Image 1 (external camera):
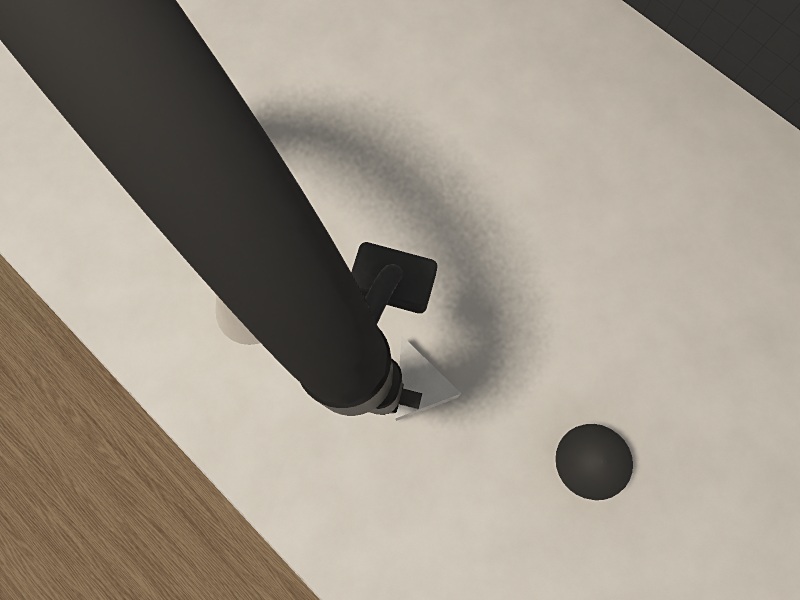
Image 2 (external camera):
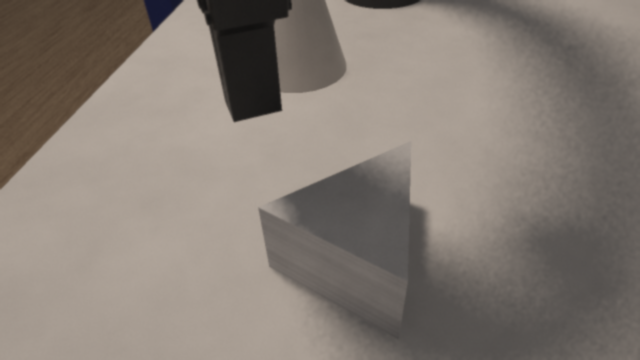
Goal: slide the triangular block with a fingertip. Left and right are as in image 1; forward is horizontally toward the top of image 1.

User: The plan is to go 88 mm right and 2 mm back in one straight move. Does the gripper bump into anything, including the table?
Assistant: No.
